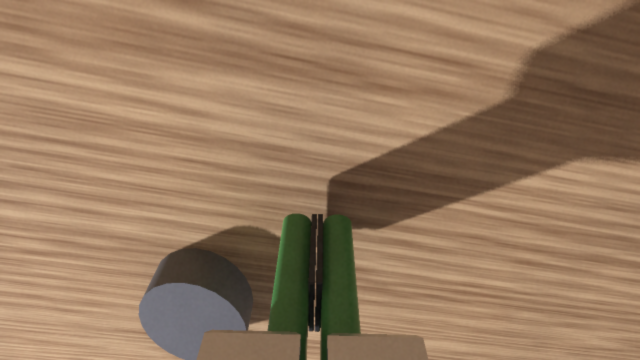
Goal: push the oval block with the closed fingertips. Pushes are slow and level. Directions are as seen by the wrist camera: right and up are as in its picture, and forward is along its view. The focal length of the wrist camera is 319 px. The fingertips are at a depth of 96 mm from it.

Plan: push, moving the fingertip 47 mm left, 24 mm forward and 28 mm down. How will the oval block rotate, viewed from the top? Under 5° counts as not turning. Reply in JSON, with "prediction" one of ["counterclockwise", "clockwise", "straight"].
{"prediction": "counterclockwise"}
